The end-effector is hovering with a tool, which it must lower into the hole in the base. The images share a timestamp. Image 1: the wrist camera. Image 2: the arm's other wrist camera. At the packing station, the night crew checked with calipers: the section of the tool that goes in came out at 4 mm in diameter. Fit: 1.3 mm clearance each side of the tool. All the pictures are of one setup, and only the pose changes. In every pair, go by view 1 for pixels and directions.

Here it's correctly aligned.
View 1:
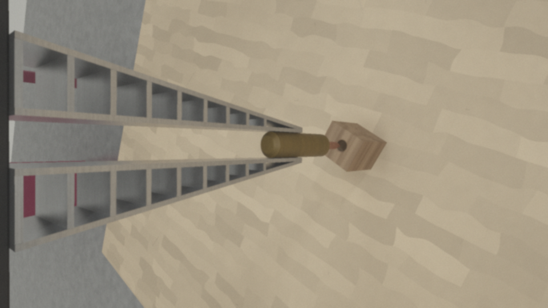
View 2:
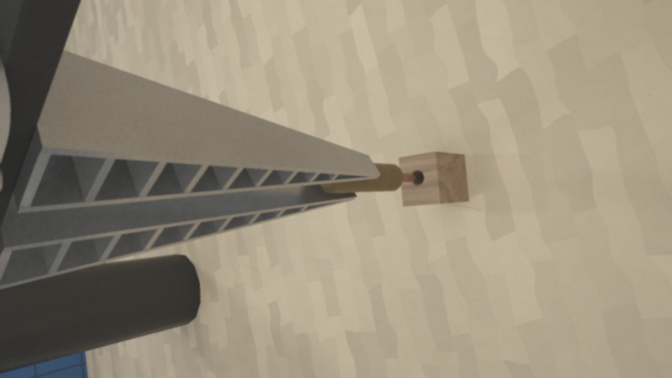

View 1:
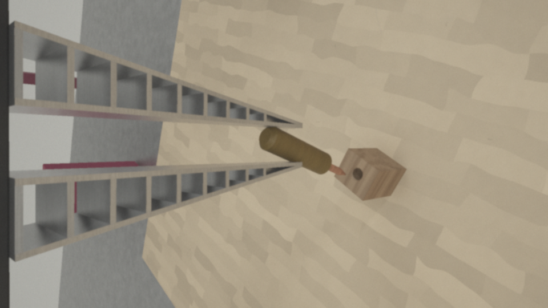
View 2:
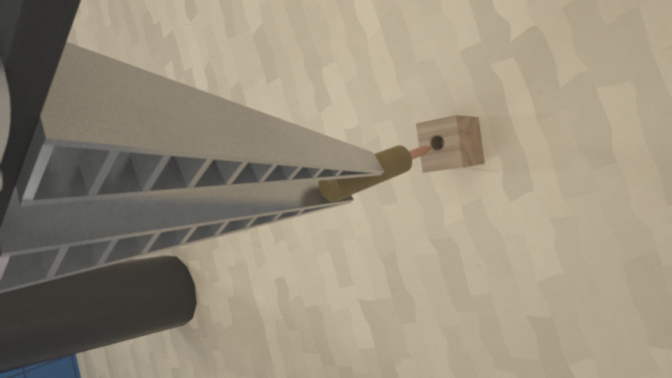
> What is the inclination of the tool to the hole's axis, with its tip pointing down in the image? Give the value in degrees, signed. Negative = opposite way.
19

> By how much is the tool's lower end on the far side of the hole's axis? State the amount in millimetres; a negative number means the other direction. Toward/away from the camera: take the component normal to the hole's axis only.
2
